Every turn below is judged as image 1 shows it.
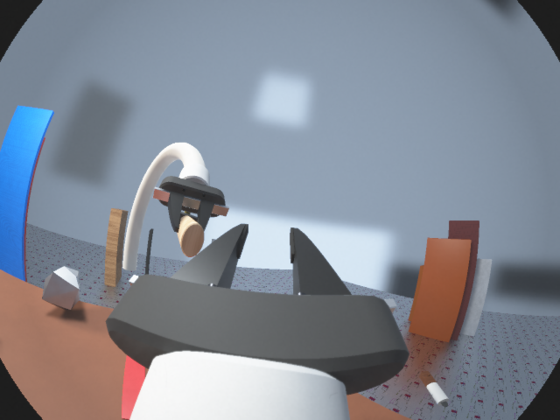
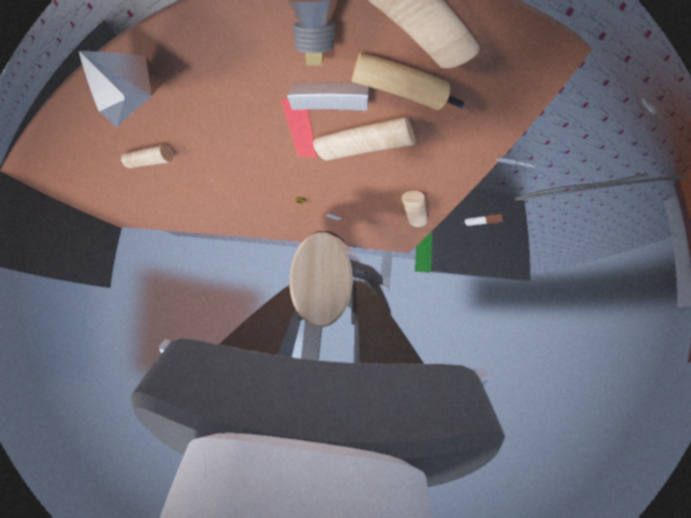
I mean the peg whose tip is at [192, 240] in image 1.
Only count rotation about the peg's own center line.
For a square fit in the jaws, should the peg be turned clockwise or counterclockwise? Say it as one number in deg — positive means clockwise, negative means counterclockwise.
-4
